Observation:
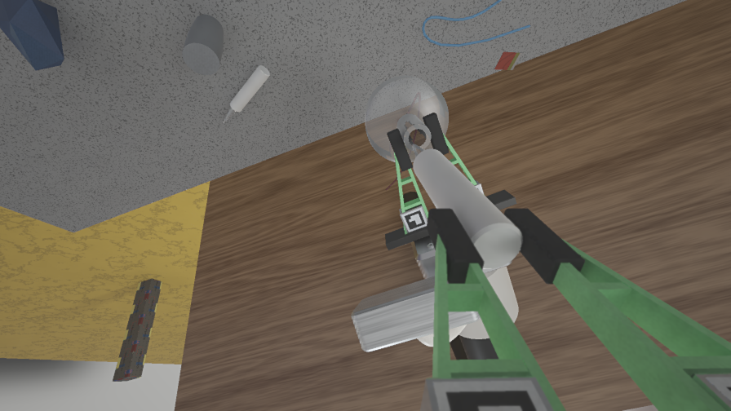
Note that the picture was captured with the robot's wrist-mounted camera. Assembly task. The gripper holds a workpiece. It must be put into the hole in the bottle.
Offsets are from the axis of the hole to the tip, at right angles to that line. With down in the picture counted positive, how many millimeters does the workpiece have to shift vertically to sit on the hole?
-5 mm

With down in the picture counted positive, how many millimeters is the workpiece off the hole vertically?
5 mm

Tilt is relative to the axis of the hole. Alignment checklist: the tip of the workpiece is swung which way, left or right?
left

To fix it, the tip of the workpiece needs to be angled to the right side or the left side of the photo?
It needs to be angled to the right side.

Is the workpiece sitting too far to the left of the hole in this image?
Yes

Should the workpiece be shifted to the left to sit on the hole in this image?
No

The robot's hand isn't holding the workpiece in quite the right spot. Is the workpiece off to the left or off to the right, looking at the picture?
It's off to the left.
